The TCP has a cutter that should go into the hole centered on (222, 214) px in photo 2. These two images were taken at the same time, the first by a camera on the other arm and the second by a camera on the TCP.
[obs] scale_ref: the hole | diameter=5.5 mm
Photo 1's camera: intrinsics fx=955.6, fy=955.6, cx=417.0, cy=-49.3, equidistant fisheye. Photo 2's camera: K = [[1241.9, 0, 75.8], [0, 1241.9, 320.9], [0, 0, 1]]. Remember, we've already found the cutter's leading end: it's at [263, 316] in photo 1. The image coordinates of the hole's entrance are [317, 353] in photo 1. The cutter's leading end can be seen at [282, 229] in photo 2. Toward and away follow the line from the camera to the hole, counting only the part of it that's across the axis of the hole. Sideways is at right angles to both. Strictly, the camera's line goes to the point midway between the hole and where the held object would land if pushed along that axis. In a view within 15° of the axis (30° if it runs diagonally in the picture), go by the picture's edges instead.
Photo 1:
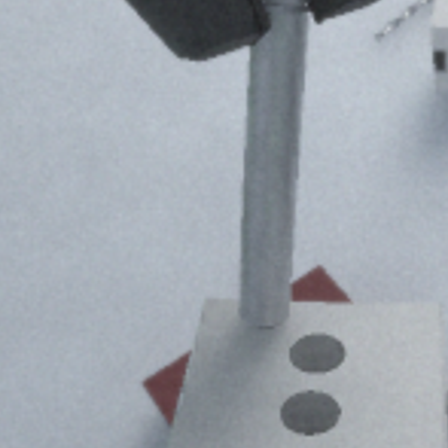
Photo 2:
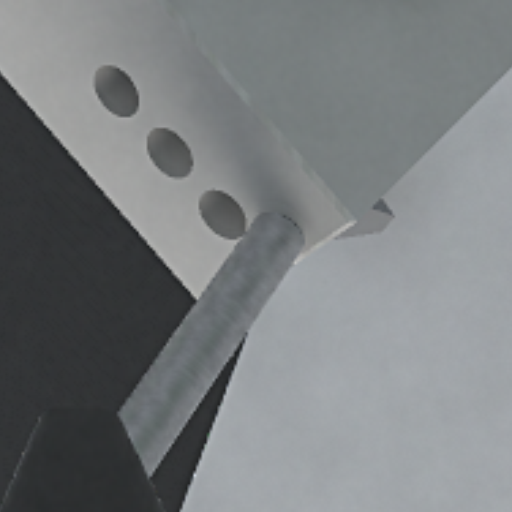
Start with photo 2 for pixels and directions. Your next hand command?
Tilt the cutter's rear end 10° toward the top of the picture and 7° nearer to the camera, pivoting on its leading end. Move the cutter 4.7 mm toward the top of the picture and 5.5 mm further from the camera. Then push it straight in.

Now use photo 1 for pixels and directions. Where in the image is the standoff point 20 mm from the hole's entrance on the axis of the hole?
[303, 190]

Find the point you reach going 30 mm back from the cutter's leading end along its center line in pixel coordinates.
[279, 33]

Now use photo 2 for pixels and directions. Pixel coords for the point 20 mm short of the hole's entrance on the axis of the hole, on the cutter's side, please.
[89, 333]

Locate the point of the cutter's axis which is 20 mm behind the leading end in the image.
[169, 392]

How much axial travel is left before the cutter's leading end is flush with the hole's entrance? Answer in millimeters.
0.6 mm

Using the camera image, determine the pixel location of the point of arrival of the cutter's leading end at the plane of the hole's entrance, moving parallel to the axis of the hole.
[285, 225]

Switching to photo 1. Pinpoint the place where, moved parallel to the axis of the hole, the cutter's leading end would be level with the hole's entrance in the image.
[264, 320]
